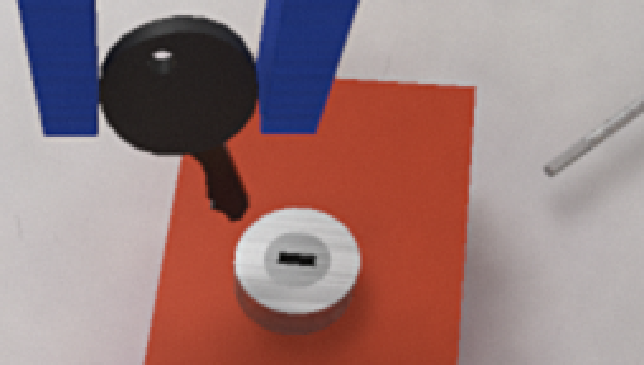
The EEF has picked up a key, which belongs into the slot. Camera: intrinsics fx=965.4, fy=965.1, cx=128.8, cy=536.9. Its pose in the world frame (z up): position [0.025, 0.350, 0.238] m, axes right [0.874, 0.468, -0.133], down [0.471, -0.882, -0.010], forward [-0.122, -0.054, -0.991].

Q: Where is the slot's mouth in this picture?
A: [297, 259]

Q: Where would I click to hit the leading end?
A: [236, 216]

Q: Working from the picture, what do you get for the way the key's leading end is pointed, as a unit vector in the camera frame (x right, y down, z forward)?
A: [0.38, 0.32, 0.87]

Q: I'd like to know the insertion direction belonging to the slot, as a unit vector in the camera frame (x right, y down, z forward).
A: [0.08, 0.33, 0.94]

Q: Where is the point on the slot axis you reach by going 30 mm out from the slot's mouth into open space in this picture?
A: [311, 148]

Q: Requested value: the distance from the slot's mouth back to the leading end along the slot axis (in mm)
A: 11 mm

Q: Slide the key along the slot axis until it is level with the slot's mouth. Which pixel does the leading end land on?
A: [235, 253]

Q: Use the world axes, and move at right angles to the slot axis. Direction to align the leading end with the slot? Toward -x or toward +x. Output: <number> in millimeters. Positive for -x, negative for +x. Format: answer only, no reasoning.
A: -11

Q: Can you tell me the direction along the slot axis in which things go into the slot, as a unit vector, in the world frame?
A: [0.11, -0.30, -0.95]

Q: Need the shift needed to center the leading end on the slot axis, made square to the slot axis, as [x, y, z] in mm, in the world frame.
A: [11.2, 4.0, 0.1]

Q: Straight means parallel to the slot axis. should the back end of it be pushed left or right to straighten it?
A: right

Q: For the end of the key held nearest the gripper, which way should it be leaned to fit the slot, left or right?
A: right

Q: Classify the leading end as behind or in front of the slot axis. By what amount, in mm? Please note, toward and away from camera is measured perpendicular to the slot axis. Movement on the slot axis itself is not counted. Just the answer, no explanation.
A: behind, 1 mm

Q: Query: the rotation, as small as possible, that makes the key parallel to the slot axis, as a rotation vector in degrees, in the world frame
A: [-7, 15, -6]

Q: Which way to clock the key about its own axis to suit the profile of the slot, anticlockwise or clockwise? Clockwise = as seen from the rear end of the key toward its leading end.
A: clockwise

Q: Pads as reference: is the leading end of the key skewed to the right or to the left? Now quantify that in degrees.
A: right, 22 degrees
